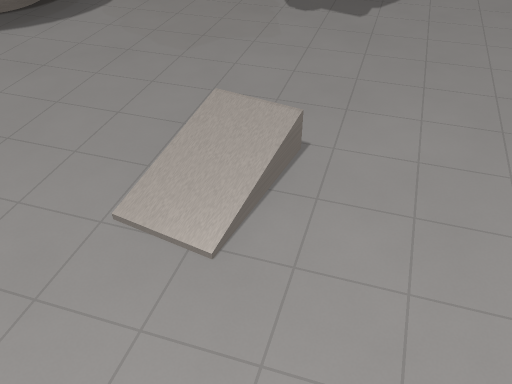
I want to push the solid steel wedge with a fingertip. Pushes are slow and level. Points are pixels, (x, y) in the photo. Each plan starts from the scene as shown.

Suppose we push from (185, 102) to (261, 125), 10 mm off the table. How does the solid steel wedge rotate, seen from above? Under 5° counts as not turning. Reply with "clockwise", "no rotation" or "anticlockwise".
clockwise

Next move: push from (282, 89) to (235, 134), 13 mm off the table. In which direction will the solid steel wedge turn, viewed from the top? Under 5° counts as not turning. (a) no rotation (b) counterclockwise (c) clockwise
a

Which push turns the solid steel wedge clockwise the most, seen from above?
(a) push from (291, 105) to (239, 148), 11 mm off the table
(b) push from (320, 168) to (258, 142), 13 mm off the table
(a)
